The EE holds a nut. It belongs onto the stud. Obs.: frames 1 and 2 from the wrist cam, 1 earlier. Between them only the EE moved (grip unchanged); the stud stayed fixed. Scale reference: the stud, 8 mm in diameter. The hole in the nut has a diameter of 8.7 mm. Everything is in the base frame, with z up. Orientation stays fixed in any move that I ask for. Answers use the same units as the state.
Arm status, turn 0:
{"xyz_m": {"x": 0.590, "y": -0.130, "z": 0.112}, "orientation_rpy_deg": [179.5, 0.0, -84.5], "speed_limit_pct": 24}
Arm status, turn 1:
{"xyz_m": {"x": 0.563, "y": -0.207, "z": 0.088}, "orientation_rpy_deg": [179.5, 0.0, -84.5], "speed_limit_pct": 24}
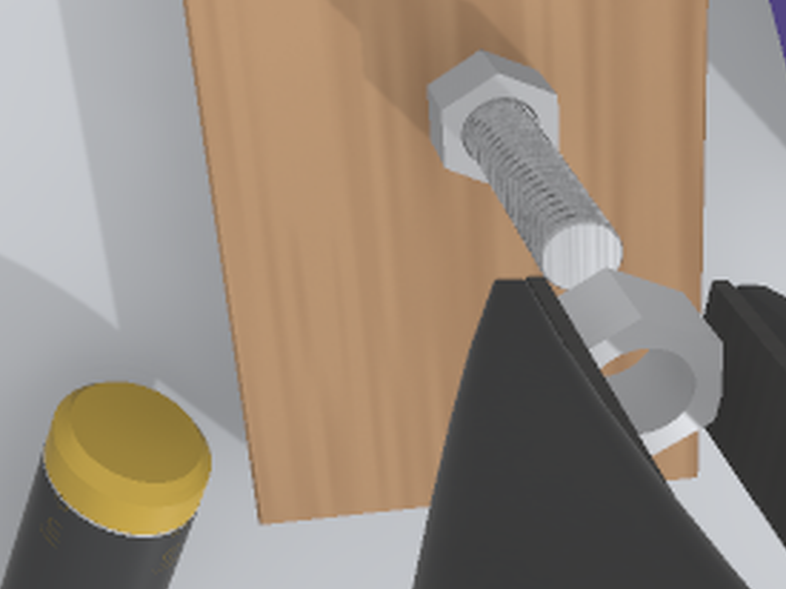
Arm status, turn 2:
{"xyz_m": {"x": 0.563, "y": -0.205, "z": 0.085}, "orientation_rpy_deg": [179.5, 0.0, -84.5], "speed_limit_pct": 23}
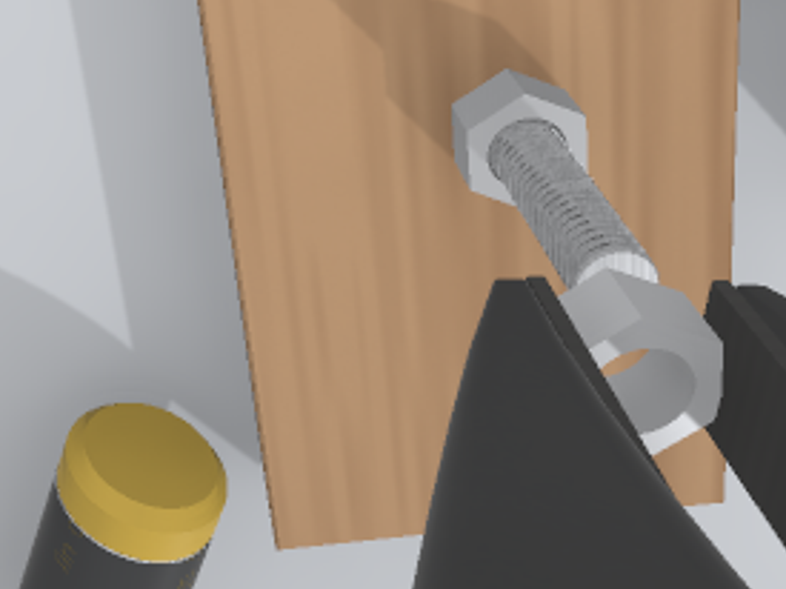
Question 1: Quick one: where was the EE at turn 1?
{"x": 0.563, "y": -0.207, "z": 0.088}

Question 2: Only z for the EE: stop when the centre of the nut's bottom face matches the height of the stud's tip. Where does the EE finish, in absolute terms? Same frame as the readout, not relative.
{"x": 0.563, "y": -0.205, "z": 0.078}

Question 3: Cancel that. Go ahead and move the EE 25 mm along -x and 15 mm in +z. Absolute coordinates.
{"x": 0.538, "y": -0.205, "z": 0.100}
